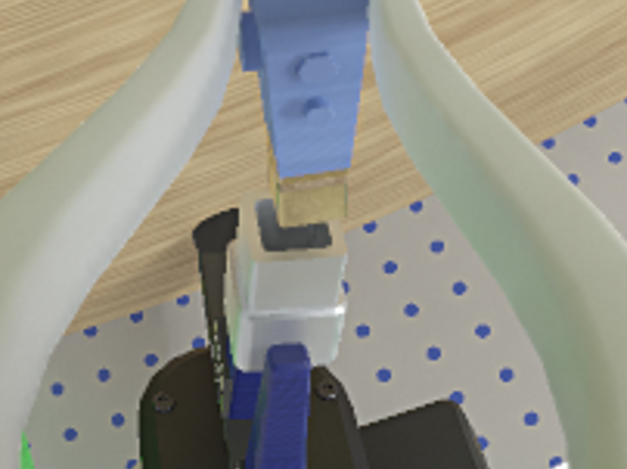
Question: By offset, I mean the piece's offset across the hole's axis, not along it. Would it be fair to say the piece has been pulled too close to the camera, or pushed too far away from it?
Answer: pulled
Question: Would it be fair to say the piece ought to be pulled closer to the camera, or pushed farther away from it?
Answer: pushed
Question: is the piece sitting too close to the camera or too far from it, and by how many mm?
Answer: too close to the camera, 1 mm
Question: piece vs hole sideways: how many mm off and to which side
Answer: 2 mm, right
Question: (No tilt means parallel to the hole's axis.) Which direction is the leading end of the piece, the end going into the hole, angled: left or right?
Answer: right
